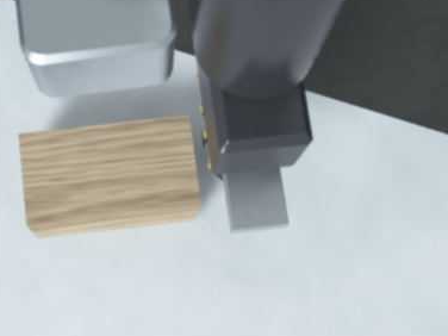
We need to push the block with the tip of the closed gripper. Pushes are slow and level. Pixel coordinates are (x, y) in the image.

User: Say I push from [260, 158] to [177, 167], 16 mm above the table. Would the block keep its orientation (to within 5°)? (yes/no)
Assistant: yes
